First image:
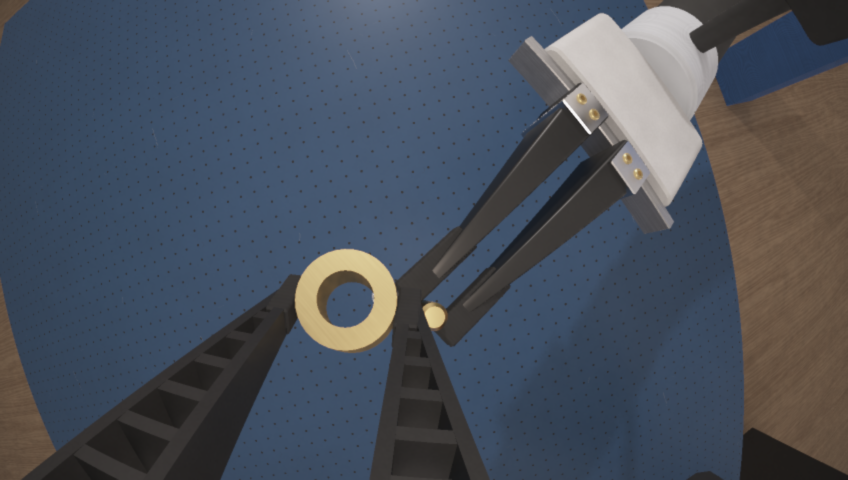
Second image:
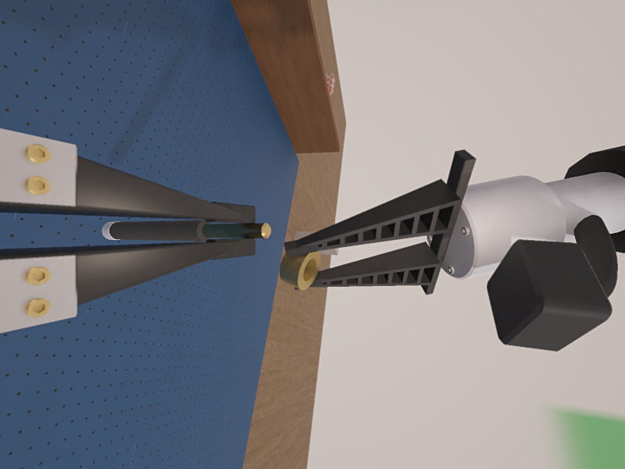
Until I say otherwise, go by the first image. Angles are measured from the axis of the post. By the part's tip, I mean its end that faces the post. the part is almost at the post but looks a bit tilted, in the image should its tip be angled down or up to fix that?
its tip should be angled up.
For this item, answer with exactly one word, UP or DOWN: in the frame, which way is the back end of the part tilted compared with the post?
UP
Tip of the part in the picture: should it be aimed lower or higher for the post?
higher
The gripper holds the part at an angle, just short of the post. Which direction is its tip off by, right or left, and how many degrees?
Right, 9 degrees
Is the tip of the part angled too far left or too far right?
Too far right
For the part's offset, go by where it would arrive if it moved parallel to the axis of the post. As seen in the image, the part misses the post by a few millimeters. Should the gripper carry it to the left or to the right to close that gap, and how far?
To the right, 25.2 mm
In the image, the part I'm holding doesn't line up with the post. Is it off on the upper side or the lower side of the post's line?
upper
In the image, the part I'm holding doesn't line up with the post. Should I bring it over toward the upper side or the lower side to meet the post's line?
lower
